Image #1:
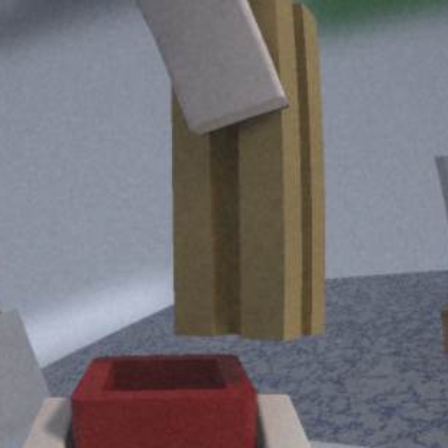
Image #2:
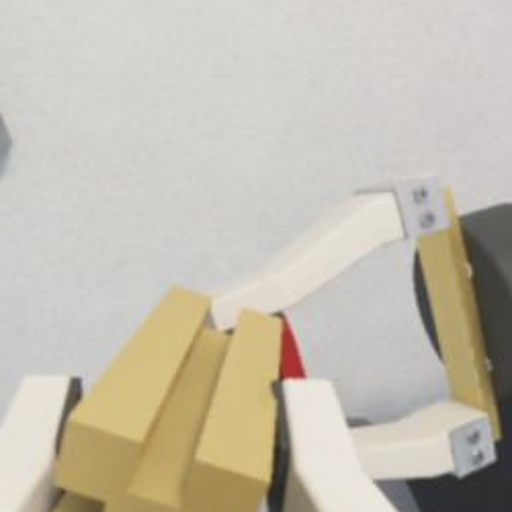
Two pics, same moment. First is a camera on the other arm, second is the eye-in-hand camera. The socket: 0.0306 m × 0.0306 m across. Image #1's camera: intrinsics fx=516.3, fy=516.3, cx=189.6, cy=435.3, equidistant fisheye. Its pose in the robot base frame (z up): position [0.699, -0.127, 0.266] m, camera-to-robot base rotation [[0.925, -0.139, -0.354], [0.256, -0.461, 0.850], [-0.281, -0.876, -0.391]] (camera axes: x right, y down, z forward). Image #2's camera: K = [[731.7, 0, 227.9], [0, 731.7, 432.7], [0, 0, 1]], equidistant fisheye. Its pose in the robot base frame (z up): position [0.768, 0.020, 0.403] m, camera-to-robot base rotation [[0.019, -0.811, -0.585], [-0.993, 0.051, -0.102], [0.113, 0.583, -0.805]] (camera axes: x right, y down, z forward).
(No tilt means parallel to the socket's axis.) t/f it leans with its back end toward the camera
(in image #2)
false
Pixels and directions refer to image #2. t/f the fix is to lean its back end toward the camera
true
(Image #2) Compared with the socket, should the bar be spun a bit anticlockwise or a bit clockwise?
anticlockwise
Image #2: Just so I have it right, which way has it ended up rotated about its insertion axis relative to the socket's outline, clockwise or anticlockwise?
Clockwise
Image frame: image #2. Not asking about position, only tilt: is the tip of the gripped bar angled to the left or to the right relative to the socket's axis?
right
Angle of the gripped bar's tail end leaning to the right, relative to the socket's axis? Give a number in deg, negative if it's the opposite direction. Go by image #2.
-5
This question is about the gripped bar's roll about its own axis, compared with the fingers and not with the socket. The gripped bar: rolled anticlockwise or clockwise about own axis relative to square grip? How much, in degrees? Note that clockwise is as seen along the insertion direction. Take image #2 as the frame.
clockwise, 15 degrees
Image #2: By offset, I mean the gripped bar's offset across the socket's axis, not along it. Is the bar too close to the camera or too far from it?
Too close
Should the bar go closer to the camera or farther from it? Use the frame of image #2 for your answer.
Farther
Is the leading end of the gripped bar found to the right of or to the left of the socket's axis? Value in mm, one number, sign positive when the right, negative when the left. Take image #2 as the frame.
-7.8
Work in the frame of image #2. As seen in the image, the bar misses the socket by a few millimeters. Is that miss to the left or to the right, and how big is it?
To the left, 7.8 mm
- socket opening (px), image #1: (164, 373)
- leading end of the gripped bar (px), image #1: (253, 333)
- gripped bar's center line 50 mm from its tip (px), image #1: (251, 148)
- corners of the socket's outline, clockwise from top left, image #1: (113, 361), (216, 359), (227, 388), (99, 391)
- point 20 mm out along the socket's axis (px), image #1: (162, 298)
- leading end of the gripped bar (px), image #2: (211, 353)
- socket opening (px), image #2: (240, 418)
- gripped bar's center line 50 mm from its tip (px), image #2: (185, 423)
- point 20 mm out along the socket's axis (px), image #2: (242, 444)
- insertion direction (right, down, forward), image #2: [-0.01, -0.36, 0.93]
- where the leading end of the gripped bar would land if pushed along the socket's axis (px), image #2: (211, 344)
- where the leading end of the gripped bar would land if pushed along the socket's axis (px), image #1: (252, 371)
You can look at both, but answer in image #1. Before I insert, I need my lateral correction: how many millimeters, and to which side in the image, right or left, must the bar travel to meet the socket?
23.6 mm, left
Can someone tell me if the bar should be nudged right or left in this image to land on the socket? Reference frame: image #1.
It should be nudged left.
